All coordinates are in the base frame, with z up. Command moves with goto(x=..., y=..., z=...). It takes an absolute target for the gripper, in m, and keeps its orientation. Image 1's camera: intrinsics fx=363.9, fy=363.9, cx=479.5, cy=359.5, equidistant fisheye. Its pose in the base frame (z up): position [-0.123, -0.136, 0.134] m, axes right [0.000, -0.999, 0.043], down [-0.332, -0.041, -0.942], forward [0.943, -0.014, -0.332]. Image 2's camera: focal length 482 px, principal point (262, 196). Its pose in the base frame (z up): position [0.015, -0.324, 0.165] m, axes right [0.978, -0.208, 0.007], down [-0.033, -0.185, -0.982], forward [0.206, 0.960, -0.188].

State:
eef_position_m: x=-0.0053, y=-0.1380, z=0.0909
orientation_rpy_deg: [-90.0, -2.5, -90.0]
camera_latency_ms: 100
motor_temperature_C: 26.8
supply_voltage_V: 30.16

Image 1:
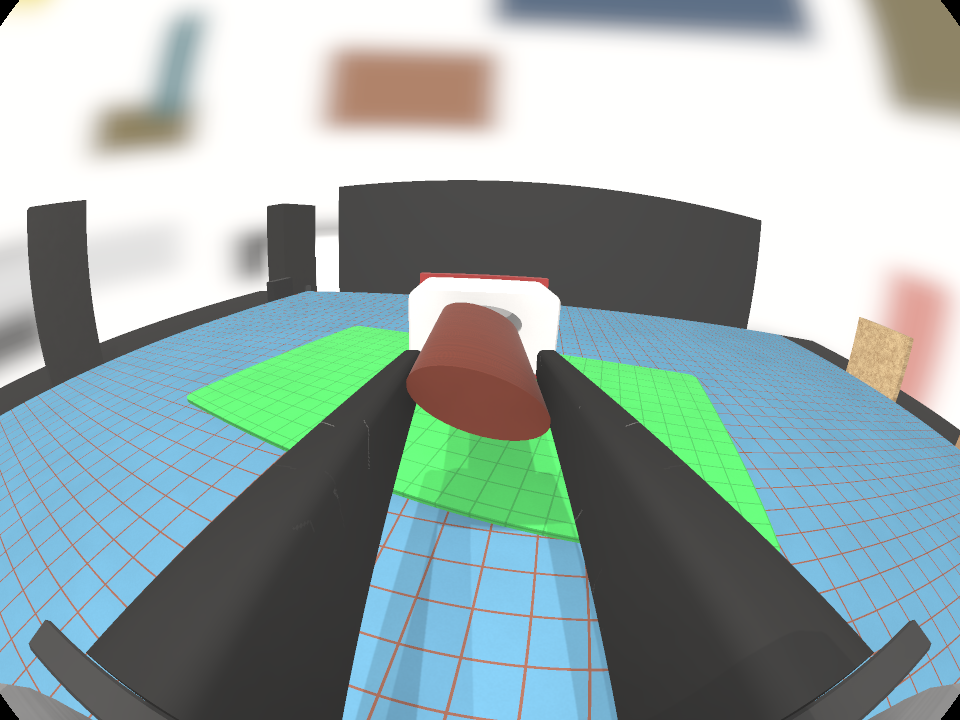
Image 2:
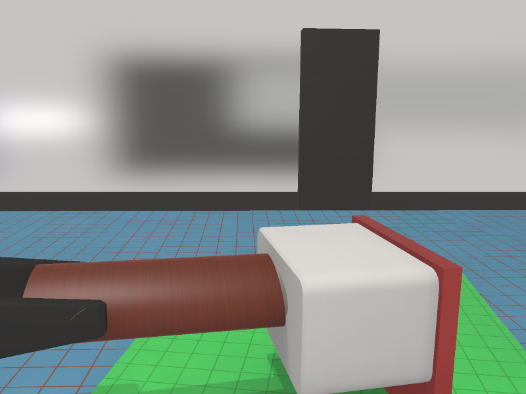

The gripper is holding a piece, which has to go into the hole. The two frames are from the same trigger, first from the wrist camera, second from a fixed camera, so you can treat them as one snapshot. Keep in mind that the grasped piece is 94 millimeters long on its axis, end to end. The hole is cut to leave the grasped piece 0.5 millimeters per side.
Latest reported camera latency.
100 ms

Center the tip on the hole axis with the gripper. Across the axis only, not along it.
goto(x=-0.0053, y=-0.1382, z=0.0909)

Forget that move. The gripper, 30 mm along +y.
goto(x=-0.0053, y=-0.1080, z=0.0909)
